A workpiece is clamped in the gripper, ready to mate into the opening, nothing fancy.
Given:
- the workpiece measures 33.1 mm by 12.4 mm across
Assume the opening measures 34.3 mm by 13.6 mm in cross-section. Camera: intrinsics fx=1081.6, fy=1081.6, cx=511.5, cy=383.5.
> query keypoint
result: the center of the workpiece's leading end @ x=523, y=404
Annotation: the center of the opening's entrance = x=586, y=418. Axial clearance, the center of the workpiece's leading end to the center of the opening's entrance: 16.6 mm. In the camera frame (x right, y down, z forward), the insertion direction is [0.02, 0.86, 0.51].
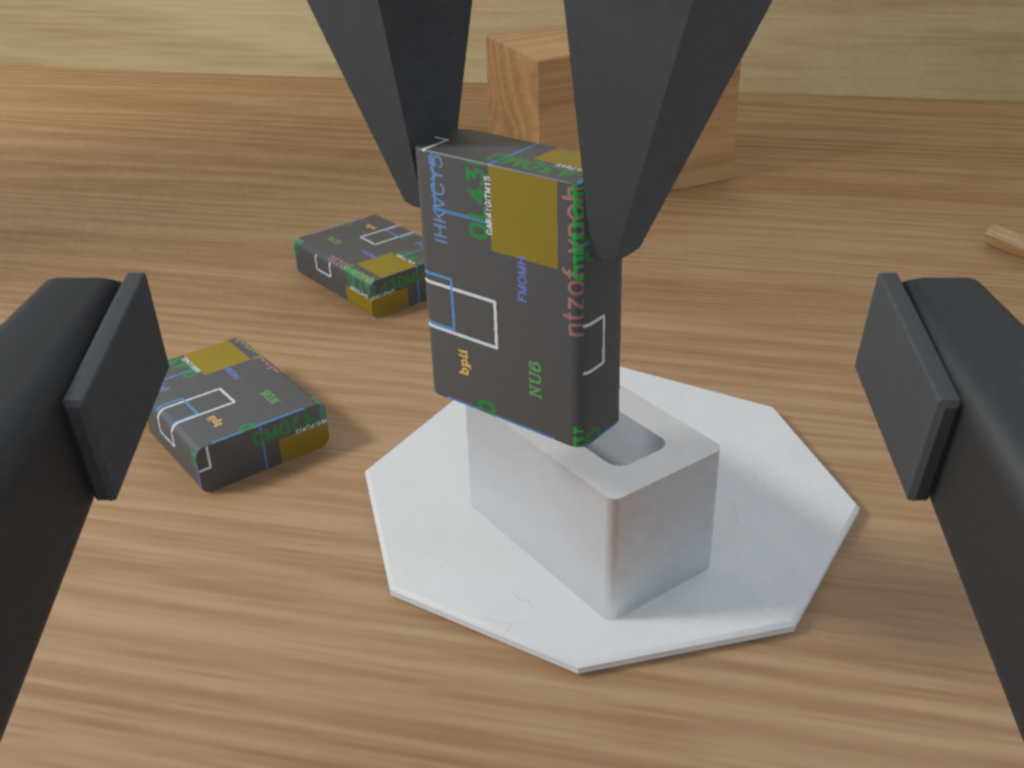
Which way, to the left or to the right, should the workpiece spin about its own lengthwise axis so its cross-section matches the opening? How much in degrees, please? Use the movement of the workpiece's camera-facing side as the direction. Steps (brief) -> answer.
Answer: Across its lower end, its midline runs from x=451, y=377 to x=603, y=434
Matched to the opening, that would run from x=470, y=368 to x=584, y=445
So it's rolled about 16° to the right
Answer: left, 16°

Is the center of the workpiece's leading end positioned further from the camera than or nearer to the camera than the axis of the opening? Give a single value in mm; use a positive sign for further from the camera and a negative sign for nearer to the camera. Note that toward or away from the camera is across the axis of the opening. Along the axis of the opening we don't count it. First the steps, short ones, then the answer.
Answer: Lower end at x=523, y=404, opening at x=586, y=418
Gap along the axis ≈ 16.6 mm
Pushed straight in, it lands at x=525, y=483
Its miss has a component of 65.1 px nearer to the camera
Scale that way ≈ 2.96 px/mm
Offset = 65.1 / 2.96 = 22.0 mm
Answer: -22.0
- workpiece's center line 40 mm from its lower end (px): x=517, y=180
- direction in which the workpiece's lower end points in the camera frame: [0.03, 0.87, 0.49]
